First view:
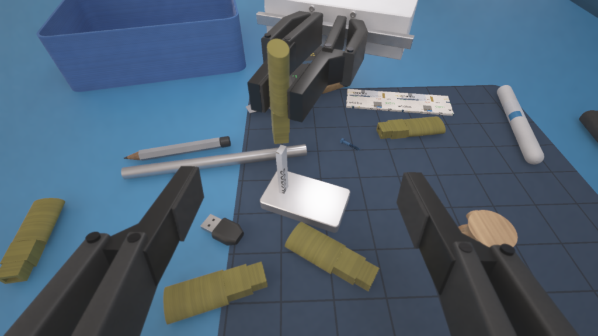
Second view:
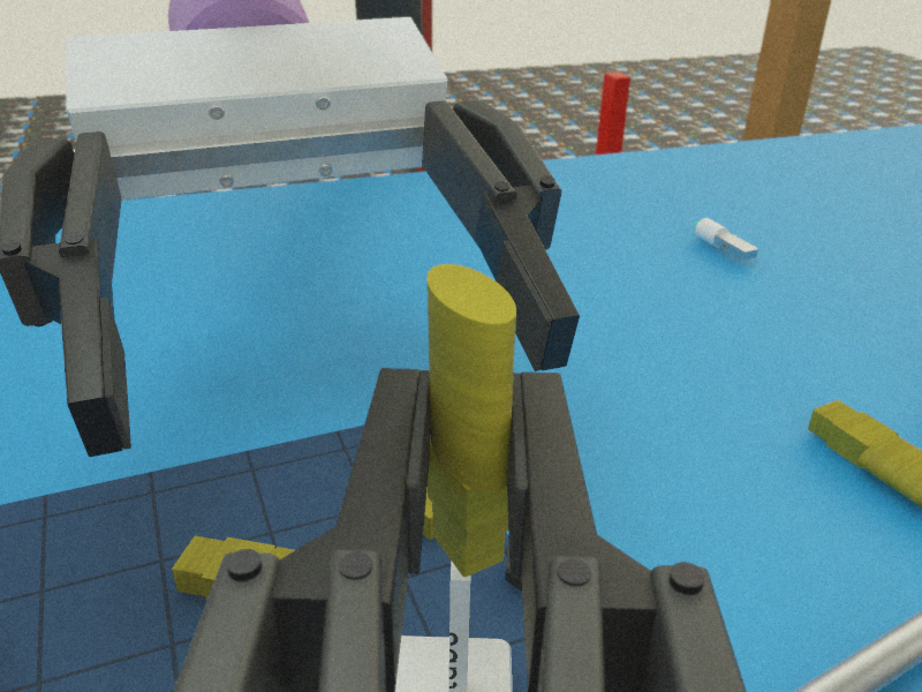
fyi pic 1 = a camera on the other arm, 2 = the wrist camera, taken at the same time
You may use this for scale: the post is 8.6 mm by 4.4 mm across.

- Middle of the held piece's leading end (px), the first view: (280, 136)
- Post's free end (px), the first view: (281, 149)
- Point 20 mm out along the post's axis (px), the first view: (279, 127)
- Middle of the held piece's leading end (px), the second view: (467, 547)
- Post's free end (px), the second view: (460, 565)
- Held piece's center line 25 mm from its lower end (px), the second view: (468, 458)
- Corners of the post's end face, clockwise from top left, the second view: (451, 551), (471, 551), (470, 580), (450, 580)
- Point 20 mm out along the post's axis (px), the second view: (462, 497)
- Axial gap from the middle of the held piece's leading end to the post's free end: 9 mm
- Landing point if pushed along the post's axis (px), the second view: (466, 576)
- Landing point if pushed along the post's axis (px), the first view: (281, 146)
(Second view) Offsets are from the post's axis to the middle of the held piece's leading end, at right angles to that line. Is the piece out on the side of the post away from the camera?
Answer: No
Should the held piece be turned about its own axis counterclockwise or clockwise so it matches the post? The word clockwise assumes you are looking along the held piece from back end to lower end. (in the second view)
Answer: Clockwise
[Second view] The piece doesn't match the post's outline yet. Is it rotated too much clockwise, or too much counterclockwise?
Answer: It's rotated too much counterclockwise.
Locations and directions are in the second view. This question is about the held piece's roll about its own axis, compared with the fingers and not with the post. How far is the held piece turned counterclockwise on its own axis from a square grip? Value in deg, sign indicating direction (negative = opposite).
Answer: 31
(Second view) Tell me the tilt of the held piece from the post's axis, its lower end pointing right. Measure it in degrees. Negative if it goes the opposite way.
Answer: 1
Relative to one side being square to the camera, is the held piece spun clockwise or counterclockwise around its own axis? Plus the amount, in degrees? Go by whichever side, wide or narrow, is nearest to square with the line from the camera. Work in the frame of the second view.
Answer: 30° counterclockwise
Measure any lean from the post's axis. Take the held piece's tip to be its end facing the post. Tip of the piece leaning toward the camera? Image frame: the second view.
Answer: No
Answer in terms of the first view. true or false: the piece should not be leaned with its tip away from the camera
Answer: false
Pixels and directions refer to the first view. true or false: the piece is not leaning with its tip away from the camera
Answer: true
